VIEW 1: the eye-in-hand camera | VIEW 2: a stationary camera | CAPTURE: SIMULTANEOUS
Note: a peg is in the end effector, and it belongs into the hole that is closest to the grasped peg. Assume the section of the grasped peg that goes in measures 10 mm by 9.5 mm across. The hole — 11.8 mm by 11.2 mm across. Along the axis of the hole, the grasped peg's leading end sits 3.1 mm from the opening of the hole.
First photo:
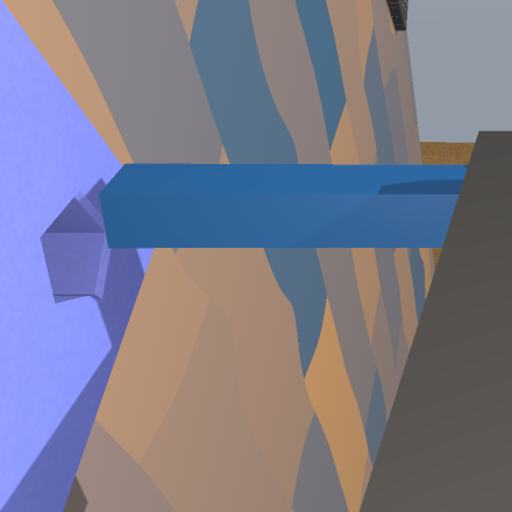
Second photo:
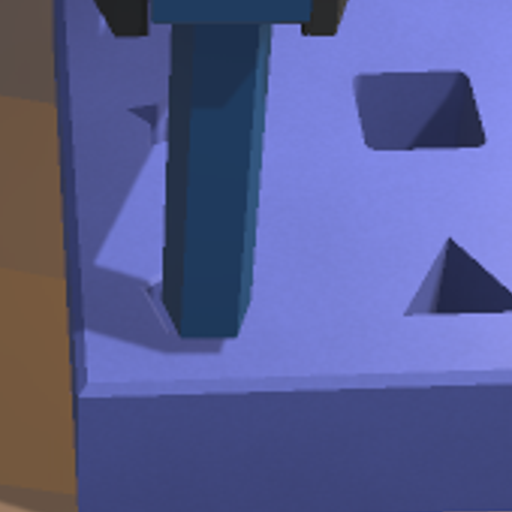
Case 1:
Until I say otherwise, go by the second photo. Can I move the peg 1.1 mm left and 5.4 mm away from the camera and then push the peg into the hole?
Not yet. Roll the peg 2° counterclockwise, as seen from its tail end. Then make that move, and guide it straight in.
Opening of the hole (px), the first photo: [80, 253]
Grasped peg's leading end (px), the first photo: [124, 209]
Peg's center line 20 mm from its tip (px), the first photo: [303, 209]
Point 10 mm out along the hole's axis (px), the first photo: [173, 253]
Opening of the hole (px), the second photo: [198, 295]
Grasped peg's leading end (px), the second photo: [206, 310]
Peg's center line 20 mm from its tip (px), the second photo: [214, 177]
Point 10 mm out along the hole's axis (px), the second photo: [201, 232]
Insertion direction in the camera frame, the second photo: [0.02, 0.70, 0.71]
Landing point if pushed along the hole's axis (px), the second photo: [205, 330]
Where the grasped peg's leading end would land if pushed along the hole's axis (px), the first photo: [95, 209]
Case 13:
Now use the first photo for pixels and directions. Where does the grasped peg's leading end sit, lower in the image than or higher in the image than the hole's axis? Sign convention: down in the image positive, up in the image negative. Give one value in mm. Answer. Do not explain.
-4.9
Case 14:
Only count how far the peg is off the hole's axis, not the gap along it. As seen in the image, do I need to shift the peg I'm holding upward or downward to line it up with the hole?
downward
